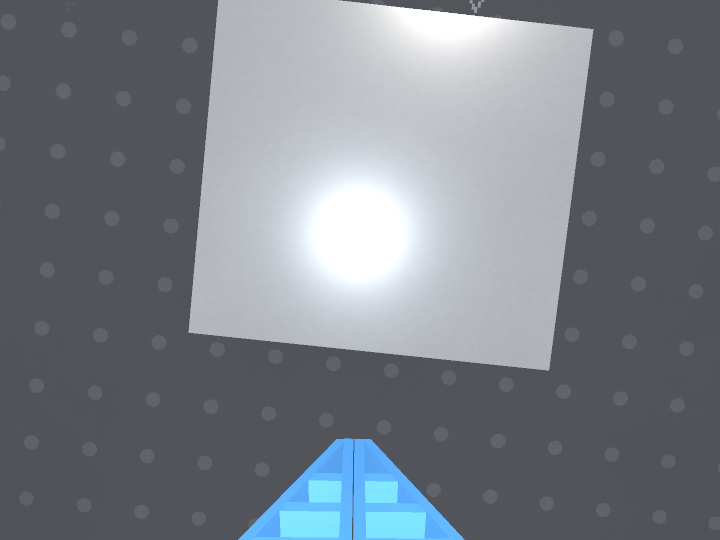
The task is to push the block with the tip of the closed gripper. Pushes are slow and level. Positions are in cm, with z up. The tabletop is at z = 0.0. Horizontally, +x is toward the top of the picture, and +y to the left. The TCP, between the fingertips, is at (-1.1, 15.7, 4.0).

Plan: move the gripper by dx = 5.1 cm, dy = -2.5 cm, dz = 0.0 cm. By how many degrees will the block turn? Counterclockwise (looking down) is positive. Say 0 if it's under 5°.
32

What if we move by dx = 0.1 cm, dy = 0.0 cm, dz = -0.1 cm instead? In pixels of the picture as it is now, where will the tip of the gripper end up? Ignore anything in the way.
(353, 448)

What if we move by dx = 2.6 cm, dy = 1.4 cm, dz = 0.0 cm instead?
(285, 331)

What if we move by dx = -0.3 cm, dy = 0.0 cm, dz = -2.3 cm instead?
(354, 429)
